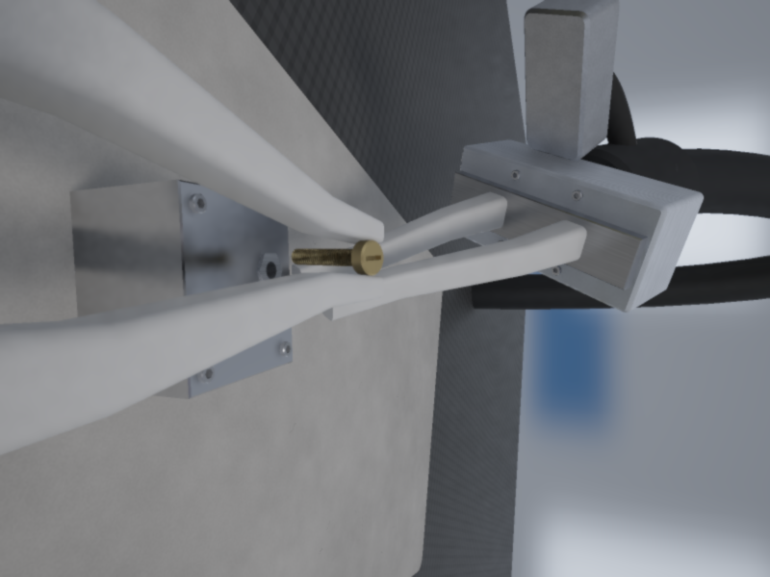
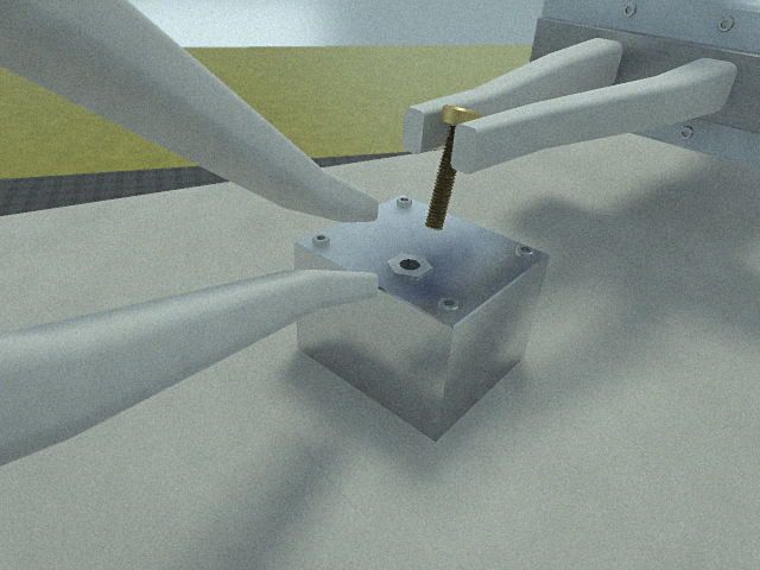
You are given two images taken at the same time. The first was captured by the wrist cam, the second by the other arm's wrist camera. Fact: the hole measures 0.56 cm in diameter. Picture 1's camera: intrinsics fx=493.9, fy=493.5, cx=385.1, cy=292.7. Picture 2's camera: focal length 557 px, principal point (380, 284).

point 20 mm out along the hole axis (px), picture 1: (327, 269)
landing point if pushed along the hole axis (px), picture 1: (264, 257)
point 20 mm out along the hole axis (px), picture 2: (416, 195)

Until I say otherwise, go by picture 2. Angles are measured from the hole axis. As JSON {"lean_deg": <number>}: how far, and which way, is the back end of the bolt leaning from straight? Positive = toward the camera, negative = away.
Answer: {"lean_deg": -14}

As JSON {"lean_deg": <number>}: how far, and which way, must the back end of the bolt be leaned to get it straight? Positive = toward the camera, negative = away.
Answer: {"lean_deg": 14}
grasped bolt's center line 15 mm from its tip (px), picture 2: (447, 169)
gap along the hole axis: 11.6 mm

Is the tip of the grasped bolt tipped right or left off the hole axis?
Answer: left

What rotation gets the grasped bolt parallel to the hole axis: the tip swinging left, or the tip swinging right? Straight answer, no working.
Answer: right
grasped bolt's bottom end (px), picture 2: (433, 227)
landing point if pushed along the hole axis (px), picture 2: (428, 265)
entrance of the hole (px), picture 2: (409, 264)
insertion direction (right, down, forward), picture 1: [-0.93, 0.00, 0.37]
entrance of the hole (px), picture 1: (271, 270)
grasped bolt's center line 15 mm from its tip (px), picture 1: (333, 257)
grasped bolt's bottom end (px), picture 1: (297, 256)
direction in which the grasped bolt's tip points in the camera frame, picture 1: [-0.79, -0.06, 0.61]
